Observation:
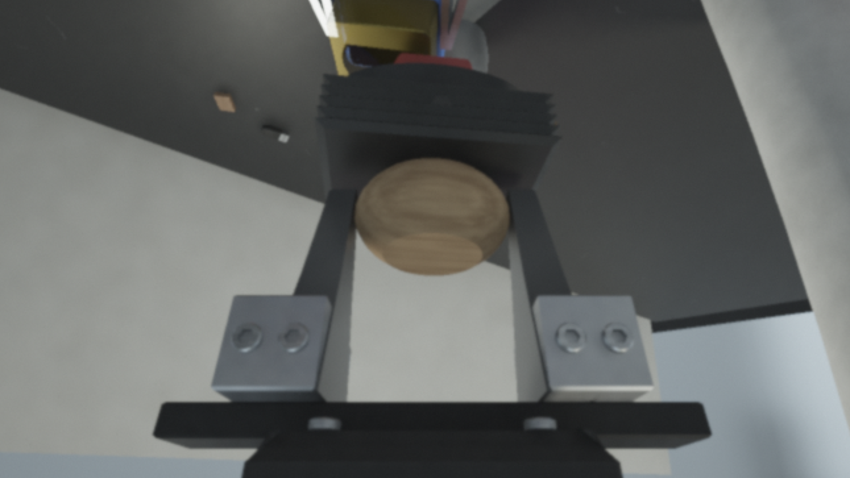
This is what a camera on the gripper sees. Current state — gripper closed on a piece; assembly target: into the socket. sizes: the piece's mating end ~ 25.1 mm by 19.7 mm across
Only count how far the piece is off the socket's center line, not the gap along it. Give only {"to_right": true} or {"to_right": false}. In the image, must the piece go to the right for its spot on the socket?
{"to_right": false}

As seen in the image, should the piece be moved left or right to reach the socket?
Left

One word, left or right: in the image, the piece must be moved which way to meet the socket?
left

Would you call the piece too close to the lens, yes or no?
Yes

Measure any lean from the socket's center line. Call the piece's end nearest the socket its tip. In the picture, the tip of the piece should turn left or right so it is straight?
right

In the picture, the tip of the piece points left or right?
left

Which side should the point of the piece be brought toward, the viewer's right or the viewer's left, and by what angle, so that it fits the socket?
The viewer's right, 7°

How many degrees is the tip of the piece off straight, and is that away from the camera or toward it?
9°, away from the camera

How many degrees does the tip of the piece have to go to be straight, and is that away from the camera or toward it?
9°, toward the camera

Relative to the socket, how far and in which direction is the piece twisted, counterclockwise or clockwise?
It's twisted 6° clockwise.

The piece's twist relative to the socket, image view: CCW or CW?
CW
